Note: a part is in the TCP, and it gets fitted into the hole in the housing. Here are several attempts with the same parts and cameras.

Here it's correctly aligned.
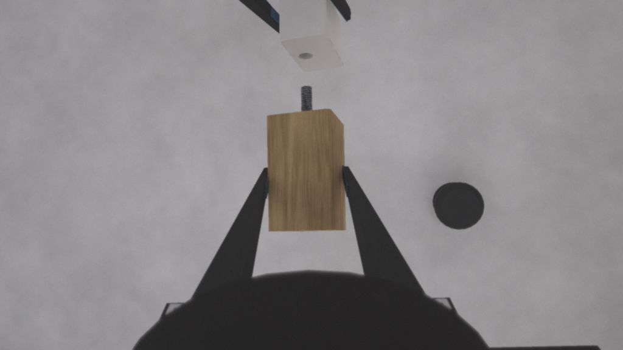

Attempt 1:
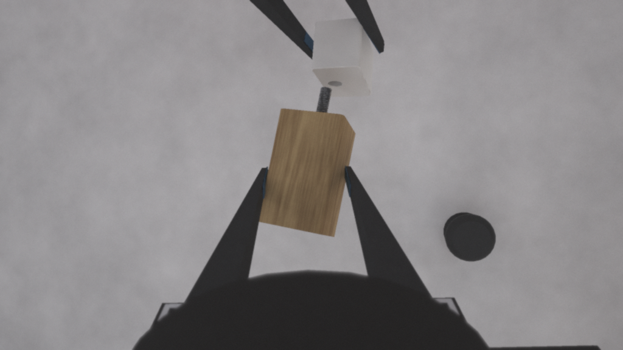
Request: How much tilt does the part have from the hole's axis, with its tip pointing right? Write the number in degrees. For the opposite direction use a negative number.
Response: 7
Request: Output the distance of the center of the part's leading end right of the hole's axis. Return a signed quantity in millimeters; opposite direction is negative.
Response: -4
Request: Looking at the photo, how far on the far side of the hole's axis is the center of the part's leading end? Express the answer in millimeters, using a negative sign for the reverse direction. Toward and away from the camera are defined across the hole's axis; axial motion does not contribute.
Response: -4
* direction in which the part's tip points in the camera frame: [0.20, -0.97, 0.15]

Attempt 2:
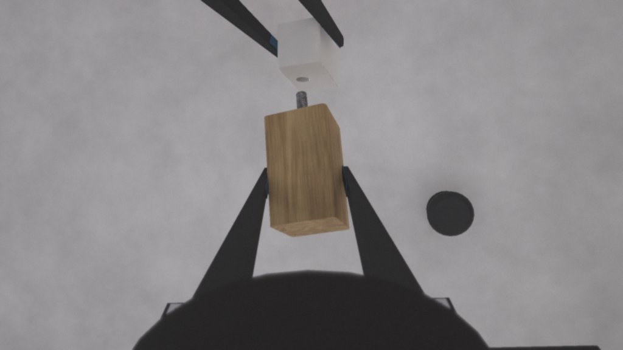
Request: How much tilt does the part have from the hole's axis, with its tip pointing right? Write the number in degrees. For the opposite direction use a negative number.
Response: -3
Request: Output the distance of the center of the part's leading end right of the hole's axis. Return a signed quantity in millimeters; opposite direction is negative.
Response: -1
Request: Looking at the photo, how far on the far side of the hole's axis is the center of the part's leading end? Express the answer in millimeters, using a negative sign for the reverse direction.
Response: -10
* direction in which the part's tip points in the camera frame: [-0.07, -0.93, 0.35]

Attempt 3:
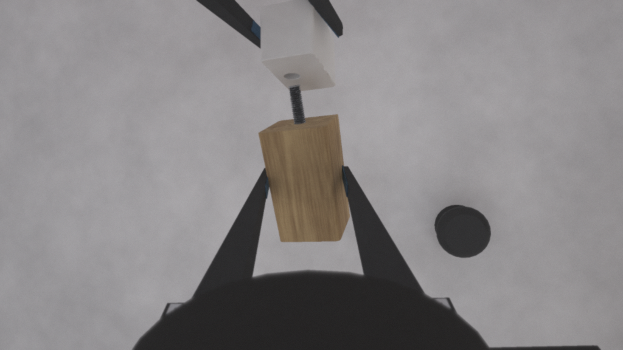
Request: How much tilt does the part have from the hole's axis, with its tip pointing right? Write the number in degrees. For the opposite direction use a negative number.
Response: -8
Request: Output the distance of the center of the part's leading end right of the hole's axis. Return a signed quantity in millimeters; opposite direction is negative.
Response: 1
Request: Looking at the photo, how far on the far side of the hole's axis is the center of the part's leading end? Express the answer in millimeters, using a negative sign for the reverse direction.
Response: 3
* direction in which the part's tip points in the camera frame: [-0.15, -0.95, -0.27]

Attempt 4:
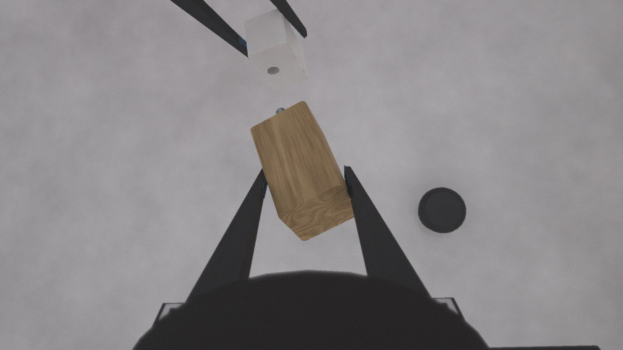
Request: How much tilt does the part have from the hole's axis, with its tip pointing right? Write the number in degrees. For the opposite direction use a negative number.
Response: -9
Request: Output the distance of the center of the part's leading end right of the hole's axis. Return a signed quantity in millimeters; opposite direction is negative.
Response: 1
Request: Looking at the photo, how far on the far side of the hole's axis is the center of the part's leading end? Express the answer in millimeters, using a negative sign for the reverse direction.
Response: -1
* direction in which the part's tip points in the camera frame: [-0.29, -0.73, 0.61]

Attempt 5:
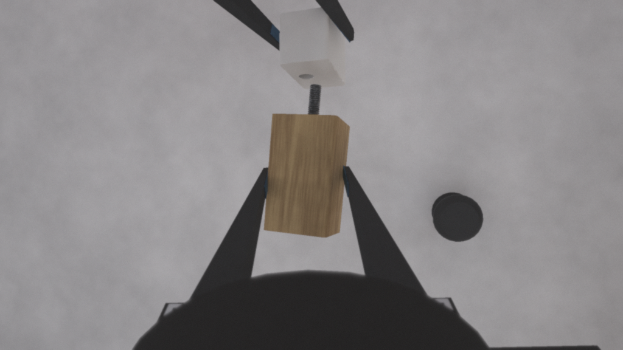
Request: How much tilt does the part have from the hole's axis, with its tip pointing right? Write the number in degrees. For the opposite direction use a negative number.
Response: 4
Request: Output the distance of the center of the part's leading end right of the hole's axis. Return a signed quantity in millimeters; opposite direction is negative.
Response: 5
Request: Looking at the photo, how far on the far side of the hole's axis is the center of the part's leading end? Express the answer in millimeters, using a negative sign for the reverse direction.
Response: -1
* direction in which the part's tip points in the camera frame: [0.09, -1.00, 0.05]

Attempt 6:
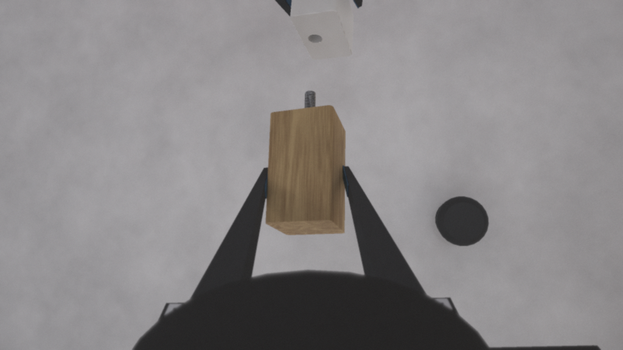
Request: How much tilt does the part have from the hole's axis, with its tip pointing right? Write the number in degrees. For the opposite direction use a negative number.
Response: -2
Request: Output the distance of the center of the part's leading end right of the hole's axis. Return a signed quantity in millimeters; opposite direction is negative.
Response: 0
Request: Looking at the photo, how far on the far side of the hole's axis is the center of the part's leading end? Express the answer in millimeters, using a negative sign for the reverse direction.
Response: 11
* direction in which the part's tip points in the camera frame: [0.02, -0.94, 0.34]
